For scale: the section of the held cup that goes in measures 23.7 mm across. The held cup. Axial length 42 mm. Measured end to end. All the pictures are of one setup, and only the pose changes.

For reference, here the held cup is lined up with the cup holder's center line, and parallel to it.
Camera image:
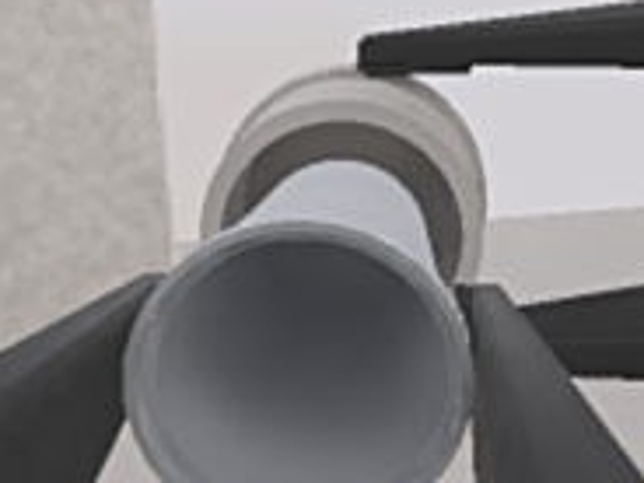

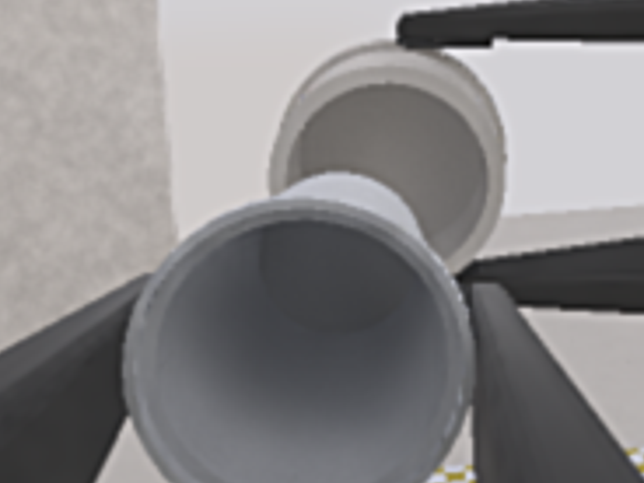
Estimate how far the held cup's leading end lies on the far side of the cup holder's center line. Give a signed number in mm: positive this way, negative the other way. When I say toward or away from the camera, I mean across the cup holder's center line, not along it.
4
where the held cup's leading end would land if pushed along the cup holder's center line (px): (355, 198)
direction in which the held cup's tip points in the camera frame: [-0.08, -0.09, 0.99]
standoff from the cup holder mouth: 29 mm

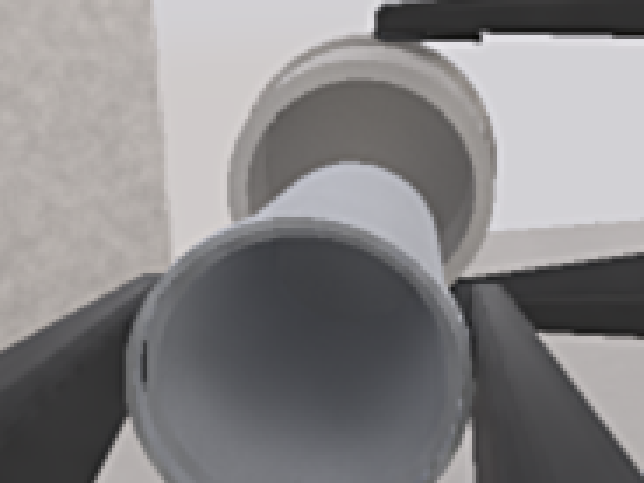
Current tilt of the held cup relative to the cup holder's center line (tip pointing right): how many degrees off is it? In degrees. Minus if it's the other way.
2
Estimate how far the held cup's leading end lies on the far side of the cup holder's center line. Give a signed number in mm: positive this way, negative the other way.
5
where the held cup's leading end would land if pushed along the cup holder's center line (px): (358, 222)
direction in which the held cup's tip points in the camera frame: [-0.03, -0.16, 0.99]
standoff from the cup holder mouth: 11 mm

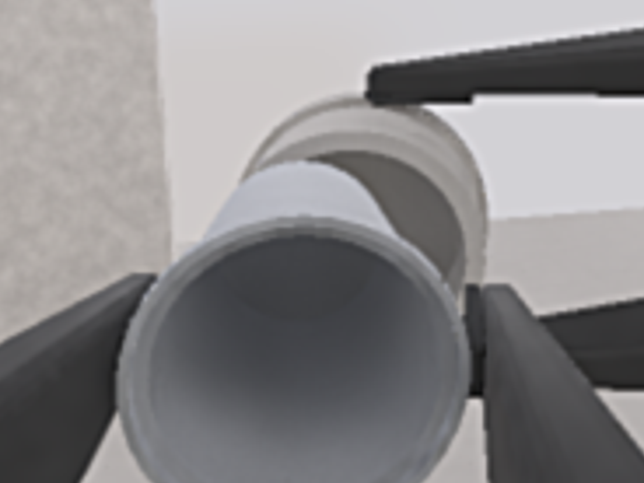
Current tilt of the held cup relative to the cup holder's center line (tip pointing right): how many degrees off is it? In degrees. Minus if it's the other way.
-7
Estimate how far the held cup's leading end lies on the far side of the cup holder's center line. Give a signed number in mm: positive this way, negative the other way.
-4
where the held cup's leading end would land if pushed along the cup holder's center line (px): (309, 221)
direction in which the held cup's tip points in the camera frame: [-0.20, -0.16, 0.97]
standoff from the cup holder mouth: 10 mm

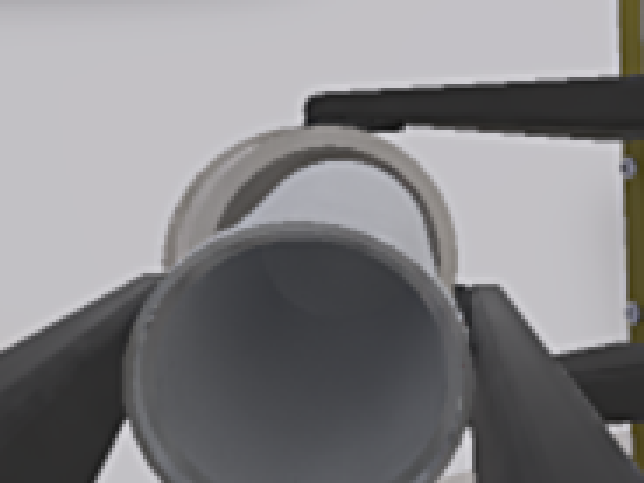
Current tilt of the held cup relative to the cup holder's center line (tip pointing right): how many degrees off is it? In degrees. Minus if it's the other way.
18
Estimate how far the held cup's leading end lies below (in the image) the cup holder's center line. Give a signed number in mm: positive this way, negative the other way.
-3
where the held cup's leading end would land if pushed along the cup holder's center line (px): (330, 241)
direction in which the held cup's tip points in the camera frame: [-0.06, -0.18, 0.98]
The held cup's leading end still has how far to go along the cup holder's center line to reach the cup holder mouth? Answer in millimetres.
Unclear from nearly end-on: roughly 0 to 13 mm. A look from the side would settle it.

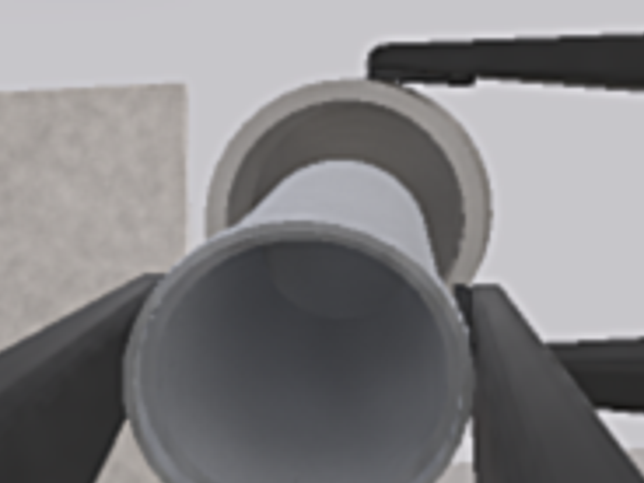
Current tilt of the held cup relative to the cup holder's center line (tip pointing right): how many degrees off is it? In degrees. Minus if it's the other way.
-2
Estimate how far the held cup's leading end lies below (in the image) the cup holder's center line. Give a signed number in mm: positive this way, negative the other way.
3
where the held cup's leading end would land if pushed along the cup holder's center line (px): (344, 240)
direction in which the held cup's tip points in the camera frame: [-0.06, -0.18, 0.98]
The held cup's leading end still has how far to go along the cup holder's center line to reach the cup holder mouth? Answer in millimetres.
Unclear from nearly end-on: roughly 0 to 9 mm. A look from the side would settle it.
